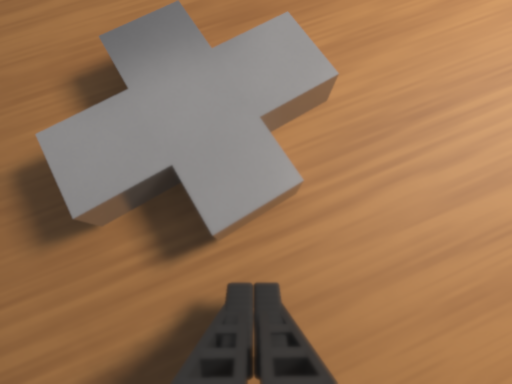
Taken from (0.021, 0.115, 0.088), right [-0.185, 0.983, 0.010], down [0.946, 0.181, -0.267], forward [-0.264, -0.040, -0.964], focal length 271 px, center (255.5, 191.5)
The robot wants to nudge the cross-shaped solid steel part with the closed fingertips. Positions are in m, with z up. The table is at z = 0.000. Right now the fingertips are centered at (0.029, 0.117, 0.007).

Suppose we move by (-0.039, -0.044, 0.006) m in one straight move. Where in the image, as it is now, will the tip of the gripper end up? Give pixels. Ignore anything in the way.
(134, 134)

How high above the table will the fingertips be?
0.013 m

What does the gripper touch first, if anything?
The cross-shaped solid steel part

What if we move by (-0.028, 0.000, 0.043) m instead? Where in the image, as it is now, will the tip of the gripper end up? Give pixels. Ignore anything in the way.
(287, 135)

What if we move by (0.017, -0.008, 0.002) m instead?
(208, 360)
